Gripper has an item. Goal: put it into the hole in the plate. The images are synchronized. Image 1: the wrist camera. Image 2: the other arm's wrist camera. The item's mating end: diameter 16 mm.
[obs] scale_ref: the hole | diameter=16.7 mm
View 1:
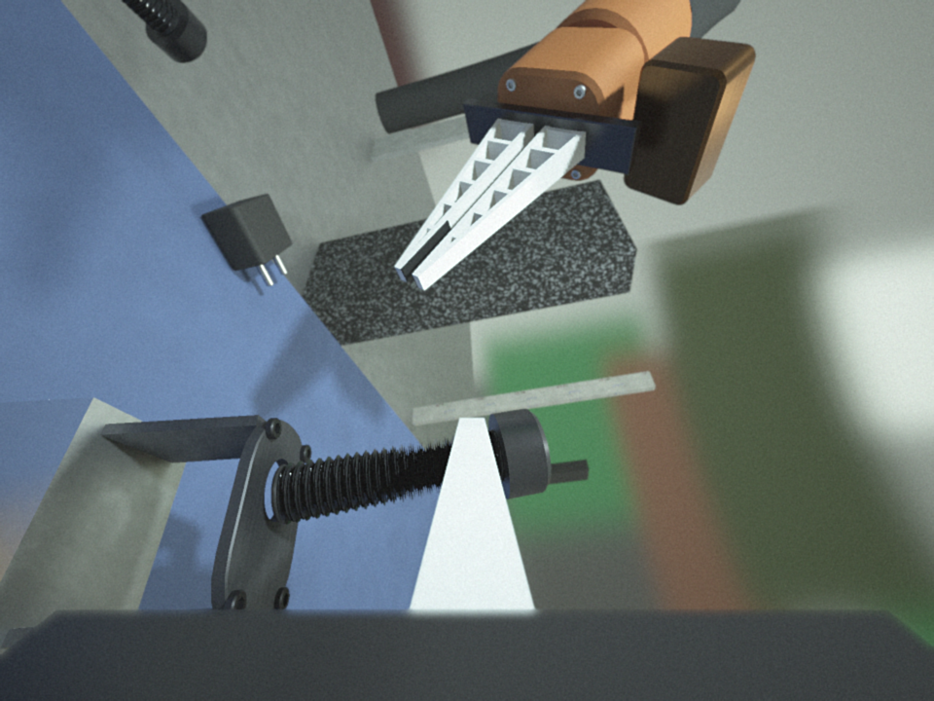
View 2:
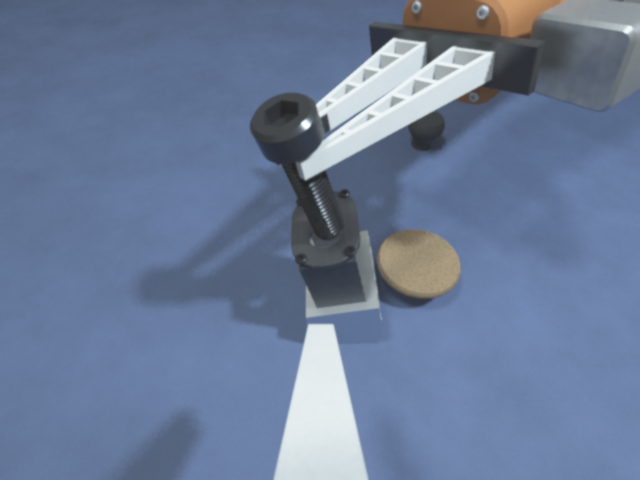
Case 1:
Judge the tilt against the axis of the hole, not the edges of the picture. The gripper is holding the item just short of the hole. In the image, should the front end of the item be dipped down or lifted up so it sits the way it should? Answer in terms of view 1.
up

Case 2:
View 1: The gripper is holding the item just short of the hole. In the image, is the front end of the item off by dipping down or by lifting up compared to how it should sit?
down

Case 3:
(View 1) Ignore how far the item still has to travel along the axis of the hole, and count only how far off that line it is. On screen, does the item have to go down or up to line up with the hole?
Up

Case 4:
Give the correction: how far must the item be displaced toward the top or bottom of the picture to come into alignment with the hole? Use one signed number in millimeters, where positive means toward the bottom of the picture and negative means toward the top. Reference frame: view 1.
-1.3 mm

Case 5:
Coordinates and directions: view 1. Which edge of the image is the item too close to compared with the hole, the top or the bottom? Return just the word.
bottom

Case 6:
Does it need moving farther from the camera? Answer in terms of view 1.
Yes.

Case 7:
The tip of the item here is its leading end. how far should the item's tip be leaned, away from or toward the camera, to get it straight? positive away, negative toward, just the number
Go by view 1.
+4°

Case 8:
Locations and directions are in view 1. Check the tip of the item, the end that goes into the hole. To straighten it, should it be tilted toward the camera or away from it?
Away from it
